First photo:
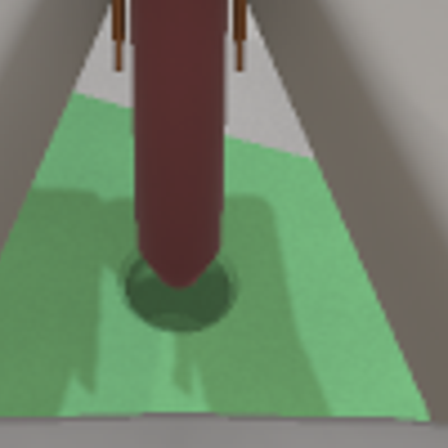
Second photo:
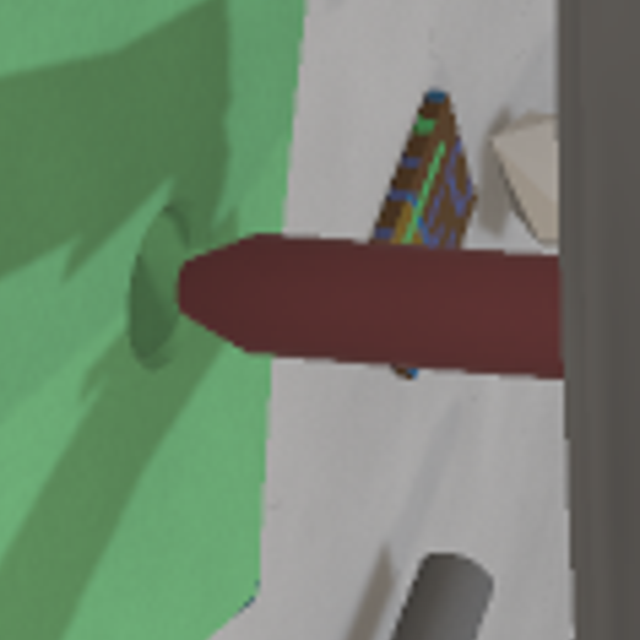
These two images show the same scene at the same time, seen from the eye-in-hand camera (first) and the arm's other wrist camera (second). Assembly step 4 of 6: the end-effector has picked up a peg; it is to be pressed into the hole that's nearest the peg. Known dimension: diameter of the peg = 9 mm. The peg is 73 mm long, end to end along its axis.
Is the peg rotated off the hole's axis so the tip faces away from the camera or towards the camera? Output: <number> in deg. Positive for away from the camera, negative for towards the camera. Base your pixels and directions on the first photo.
-7.2

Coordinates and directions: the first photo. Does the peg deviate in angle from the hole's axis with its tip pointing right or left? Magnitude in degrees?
Right, 3.8°

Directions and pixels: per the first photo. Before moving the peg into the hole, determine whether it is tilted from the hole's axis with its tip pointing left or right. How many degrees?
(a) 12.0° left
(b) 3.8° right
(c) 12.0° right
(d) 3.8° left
b
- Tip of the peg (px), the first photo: (179, 274)
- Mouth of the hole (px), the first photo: (178, 282)
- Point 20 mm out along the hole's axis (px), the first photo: (189, 170)
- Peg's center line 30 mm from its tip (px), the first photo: (179, 64)
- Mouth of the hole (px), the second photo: (168, 284)
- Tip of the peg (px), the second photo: (186, 287)
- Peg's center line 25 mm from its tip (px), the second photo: (513, 314)
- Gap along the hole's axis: 1 mm
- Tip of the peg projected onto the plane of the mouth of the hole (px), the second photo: (168, 283)
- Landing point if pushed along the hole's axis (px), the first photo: (178, 281)
